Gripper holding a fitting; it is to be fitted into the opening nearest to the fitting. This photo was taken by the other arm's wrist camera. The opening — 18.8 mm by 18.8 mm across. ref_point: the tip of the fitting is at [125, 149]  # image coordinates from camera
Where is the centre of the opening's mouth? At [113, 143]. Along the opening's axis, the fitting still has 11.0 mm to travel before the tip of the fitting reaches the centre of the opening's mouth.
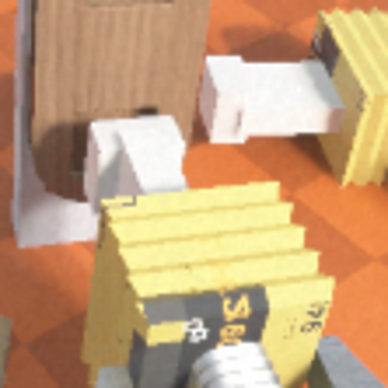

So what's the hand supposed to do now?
Shift the fitting 2.0 mm to the left and 7.3 mm away from the viewer. Then slide it straight in.
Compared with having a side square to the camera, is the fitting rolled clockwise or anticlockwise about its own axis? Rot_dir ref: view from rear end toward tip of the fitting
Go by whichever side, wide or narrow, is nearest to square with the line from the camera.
clockwise
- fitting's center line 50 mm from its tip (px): [199, 332]
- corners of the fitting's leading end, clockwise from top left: [91, 121], [168, 115], [158, 174], [84, 182]
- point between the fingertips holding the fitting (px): [215, 364]
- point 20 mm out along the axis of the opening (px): [134, 203]
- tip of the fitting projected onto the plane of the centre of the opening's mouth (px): [114, 117]
